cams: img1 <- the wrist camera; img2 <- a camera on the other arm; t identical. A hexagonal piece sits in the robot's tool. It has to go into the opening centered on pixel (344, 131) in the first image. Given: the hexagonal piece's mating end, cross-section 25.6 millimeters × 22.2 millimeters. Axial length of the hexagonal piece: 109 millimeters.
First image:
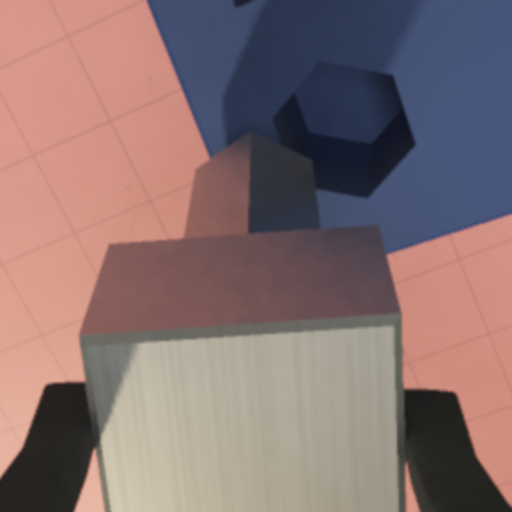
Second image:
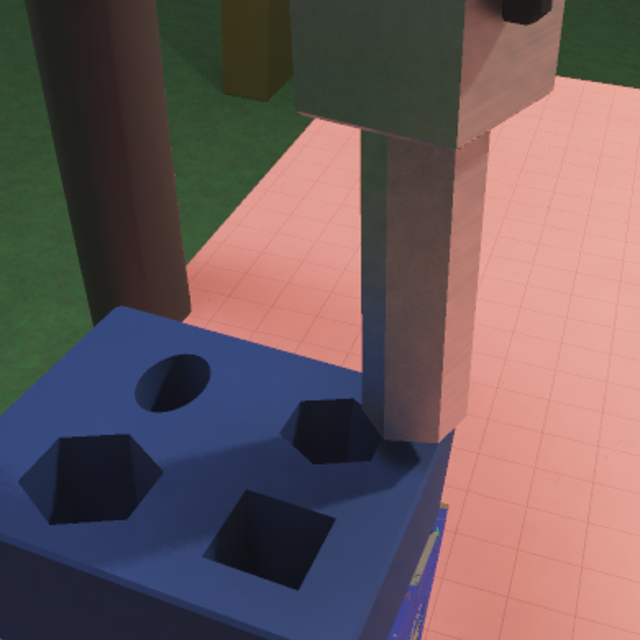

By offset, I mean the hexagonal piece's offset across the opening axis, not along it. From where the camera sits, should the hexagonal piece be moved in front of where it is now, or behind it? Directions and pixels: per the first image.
in front
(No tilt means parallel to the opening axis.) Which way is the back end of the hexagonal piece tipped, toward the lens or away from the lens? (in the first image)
Toward the lens
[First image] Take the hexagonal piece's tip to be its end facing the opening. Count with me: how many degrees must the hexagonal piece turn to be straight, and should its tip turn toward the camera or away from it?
3 degrees, toward the camera.
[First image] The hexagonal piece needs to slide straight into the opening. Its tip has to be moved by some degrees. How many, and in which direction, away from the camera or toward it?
3 degrees, toward the camera.
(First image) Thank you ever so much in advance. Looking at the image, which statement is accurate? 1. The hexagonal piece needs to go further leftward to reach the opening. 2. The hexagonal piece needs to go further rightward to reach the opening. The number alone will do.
2
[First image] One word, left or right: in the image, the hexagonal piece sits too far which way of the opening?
left
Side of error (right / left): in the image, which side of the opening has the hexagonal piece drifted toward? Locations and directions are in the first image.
Left
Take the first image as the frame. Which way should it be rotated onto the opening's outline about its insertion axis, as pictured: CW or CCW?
CCW
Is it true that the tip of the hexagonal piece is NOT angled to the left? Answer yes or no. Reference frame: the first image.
no
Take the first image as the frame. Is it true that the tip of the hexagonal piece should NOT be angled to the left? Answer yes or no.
yes
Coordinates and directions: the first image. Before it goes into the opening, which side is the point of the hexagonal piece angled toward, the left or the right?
It's angled toward the left.
